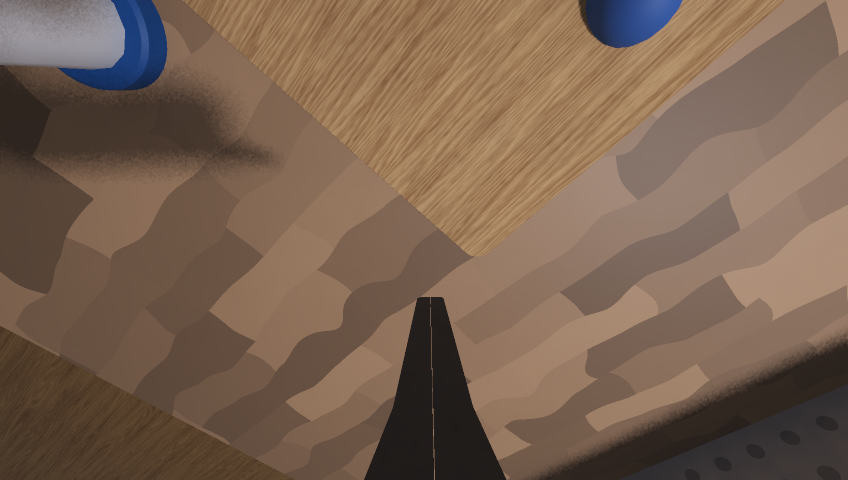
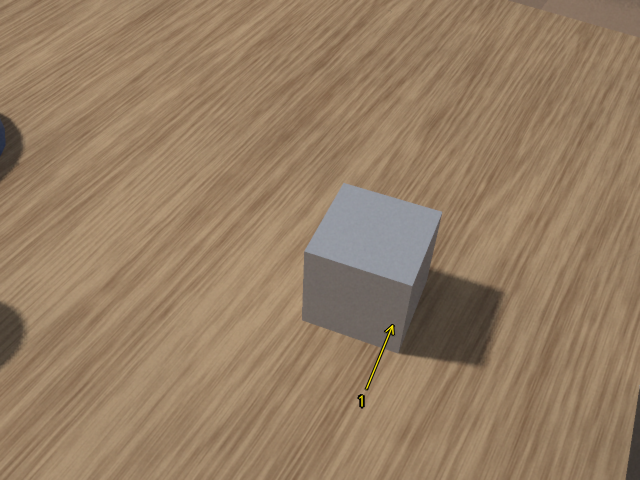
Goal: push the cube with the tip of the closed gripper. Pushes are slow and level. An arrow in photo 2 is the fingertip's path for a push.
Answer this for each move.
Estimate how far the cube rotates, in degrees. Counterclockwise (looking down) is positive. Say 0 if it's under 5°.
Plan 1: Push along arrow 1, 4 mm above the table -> 27
